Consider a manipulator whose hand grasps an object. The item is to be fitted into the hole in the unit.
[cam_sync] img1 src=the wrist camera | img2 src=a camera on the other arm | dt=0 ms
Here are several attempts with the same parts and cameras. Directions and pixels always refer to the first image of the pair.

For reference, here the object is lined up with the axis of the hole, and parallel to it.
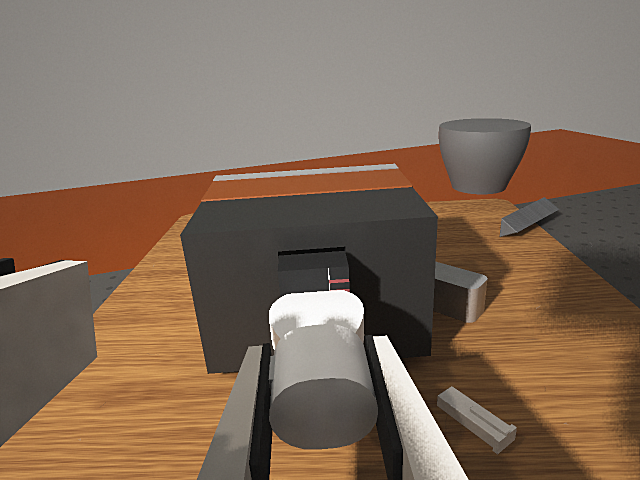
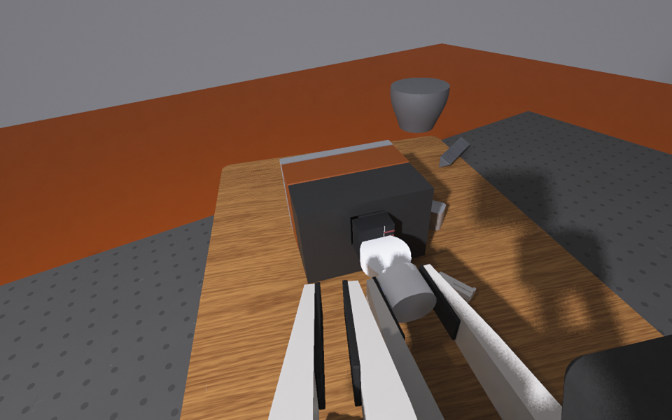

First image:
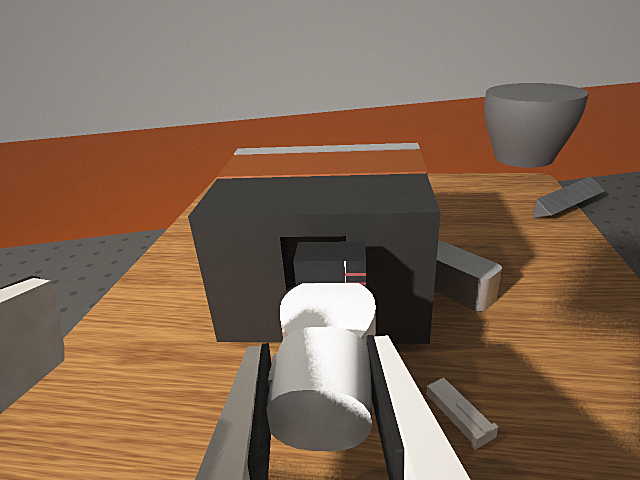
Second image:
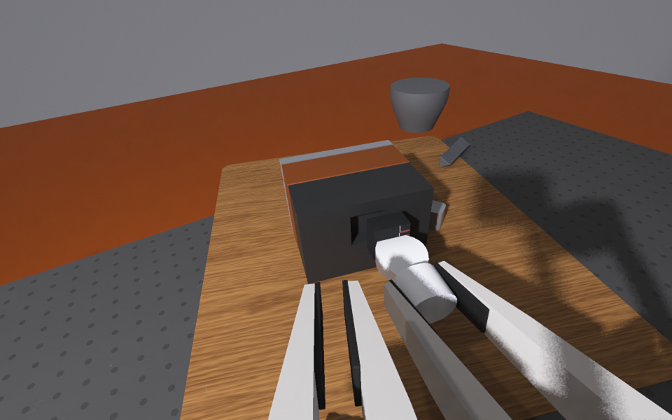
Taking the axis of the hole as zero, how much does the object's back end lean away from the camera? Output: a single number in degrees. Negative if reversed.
0

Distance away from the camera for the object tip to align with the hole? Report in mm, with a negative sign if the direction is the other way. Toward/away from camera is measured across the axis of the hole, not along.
4.4

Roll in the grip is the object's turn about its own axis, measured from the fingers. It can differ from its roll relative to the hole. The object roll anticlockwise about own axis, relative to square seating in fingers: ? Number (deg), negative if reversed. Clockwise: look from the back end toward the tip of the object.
0
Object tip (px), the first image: (333, 268)
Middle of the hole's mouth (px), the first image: (314, 264)
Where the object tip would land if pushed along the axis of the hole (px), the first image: (334, 258)

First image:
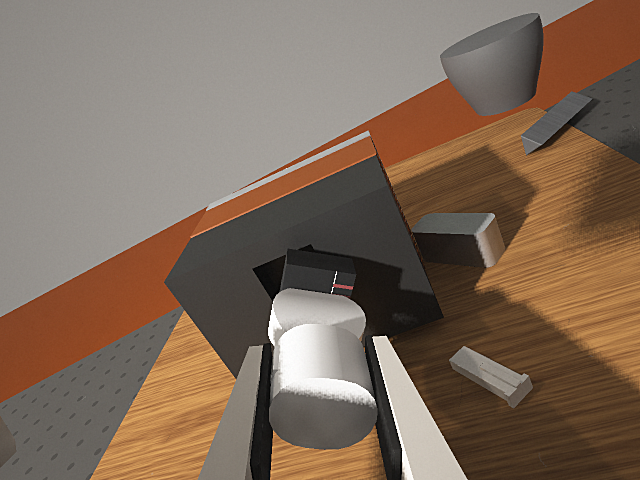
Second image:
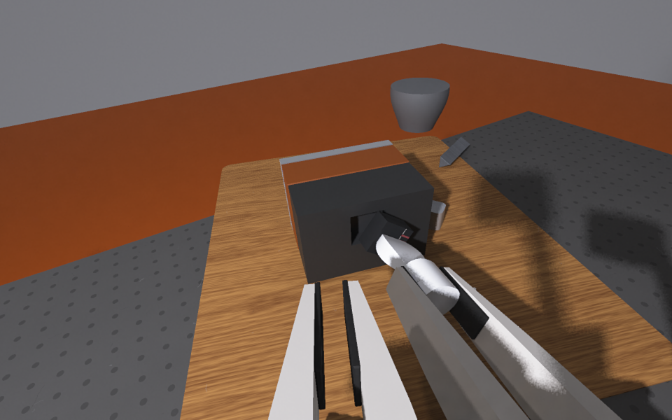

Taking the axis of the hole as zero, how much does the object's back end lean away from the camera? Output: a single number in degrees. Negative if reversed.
-4

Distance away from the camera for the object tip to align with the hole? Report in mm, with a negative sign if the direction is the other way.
3.8

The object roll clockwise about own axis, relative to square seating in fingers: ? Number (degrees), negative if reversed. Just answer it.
14
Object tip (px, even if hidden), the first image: (313, 280)
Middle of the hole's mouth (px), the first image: (296, 282)
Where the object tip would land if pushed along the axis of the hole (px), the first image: (314, 275)

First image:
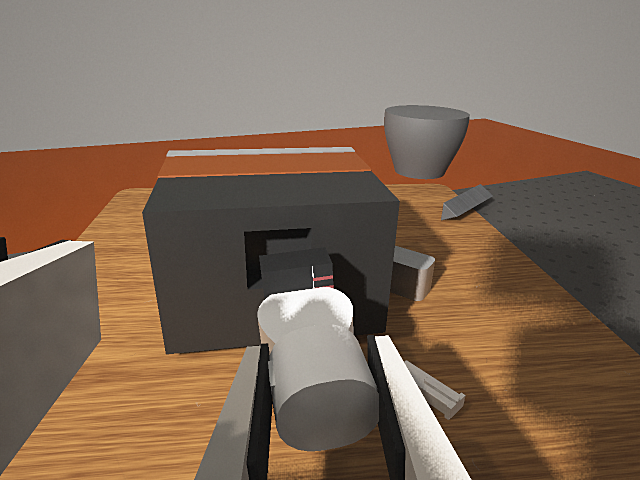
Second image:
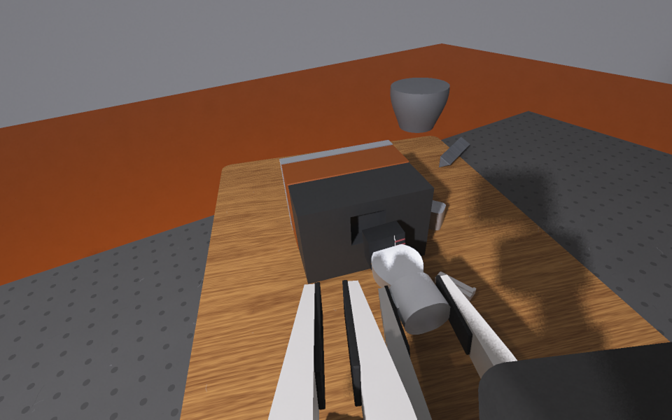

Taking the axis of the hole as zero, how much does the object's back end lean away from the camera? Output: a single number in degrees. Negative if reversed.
-1

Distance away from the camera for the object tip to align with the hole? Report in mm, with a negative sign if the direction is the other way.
-5.5

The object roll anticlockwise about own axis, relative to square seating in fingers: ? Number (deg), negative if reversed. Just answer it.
0
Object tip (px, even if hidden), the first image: (294, 278)
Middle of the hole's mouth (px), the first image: (278, 259)
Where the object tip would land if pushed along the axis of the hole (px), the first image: (292, 268)

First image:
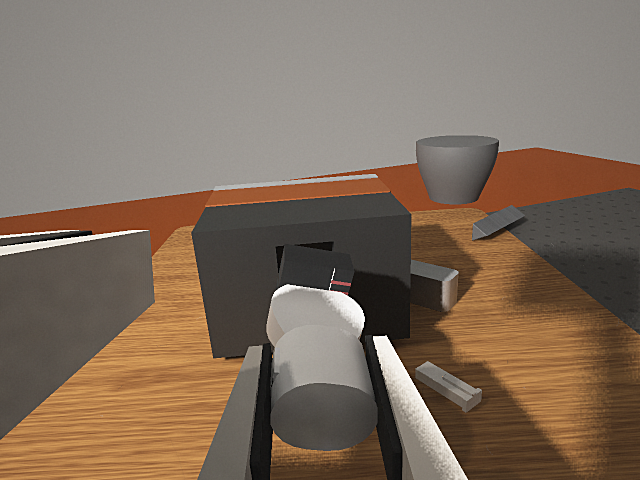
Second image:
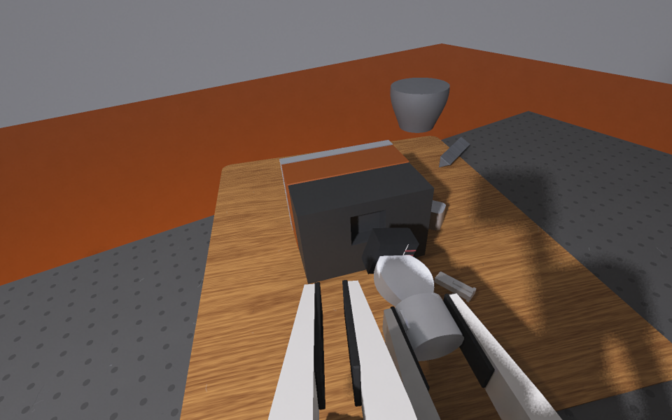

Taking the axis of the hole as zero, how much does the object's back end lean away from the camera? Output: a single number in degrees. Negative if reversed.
5

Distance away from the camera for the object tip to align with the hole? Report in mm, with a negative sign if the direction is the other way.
10.5

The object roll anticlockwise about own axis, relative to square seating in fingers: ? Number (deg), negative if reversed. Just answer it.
-15
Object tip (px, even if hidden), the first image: (310, 275)
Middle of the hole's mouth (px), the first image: (306, 270)
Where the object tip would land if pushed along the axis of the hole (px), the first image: (306, 249)
